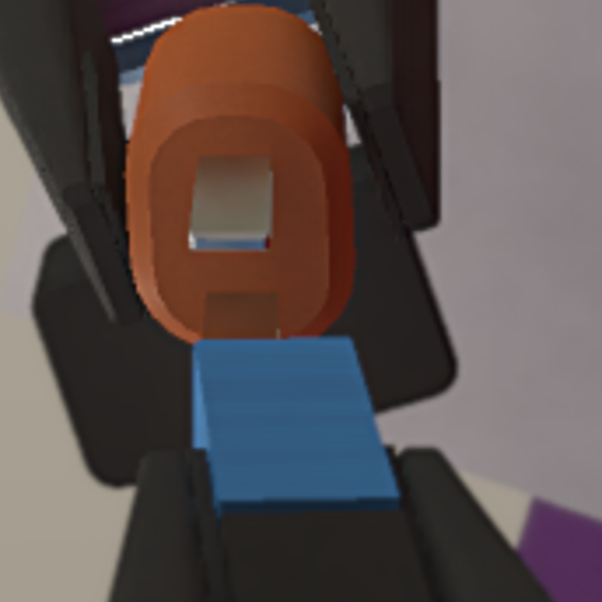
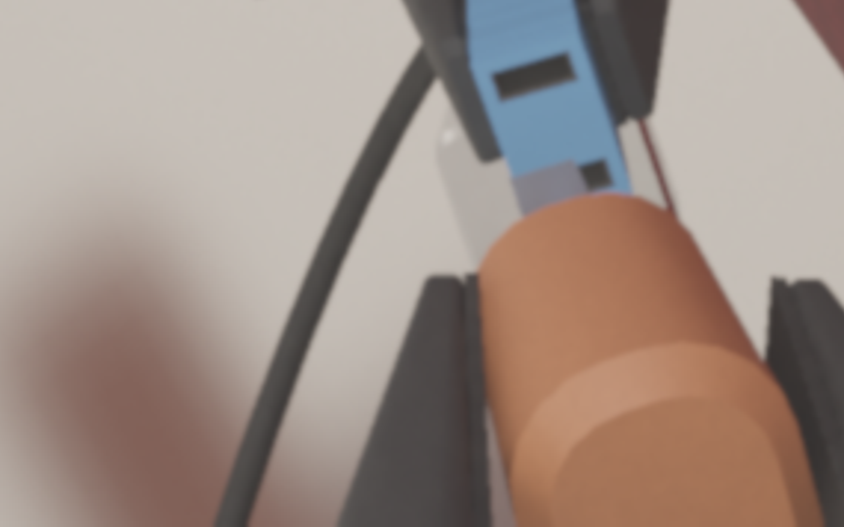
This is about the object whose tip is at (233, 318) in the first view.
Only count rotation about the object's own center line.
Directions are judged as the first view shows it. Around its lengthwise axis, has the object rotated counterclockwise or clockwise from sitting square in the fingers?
clockwise
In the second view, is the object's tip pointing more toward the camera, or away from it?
away
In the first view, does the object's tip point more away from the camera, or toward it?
toward
